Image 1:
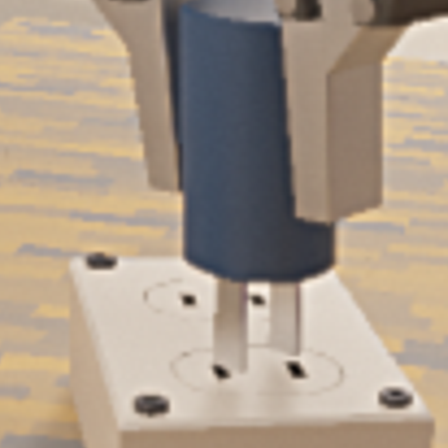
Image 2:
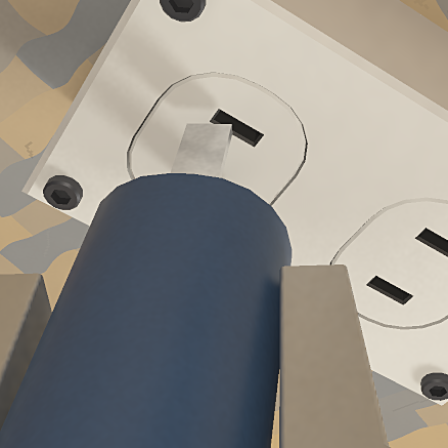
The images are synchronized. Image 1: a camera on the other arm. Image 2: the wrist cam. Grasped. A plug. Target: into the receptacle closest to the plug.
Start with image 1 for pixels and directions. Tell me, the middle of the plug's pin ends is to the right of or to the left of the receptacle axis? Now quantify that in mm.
Left, 0.2 mm
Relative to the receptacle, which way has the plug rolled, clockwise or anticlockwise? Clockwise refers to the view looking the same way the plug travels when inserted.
Anticlockwise
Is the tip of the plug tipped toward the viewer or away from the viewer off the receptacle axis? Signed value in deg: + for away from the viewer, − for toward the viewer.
0
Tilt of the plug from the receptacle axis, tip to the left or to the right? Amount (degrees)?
Right, 1 deg
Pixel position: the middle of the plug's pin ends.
(258, 361)
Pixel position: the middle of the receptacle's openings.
(258, 370)
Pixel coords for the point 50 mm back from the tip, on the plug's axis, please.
(262, 62)
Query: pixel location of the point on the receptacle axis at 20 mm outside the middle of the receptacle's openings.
(262, 256)
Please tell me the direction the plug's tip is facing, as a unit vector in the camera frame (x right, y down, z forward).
[-0.08, 0.91, 0.42]
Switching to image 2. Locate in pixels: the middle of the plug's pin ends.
(214, 163)
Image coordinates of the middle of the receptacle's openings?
(215, 157)
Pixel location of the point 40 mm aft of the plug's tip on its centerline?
(151, 397)
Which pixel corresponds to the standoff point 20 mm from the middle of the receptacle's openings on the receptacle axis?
(187, 252)
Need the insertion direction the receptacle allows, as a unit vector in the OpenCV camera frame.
[0.10, -0.57, 0.82]
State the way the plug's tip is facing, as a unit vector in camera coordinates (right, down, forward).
[0.08, -0.56, 0.83]
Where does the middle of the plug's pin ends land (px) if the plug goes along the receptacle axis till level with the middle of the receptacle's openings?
(216, 156)
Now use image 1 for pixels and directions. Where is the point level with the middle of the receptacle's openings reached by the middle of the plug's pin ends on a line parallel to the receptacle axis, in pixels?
(257, 370)
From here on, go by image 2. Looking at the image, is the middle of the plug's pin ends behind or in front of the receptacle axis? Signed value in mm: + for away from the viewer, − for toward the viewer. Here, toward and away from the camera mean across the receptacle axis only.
-0.2
